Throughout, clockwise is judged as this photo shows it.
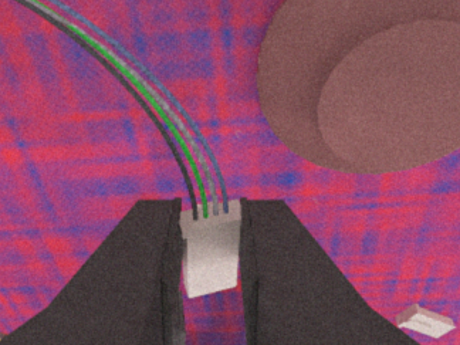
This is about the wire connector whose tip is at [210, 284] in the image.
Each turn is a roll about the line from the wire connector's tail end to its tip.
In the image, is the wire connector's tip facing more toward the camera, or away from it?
away
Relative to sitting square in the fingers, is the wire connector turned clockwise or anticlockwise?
anticlockwise
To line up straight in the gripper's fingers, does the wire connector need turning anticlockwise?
no
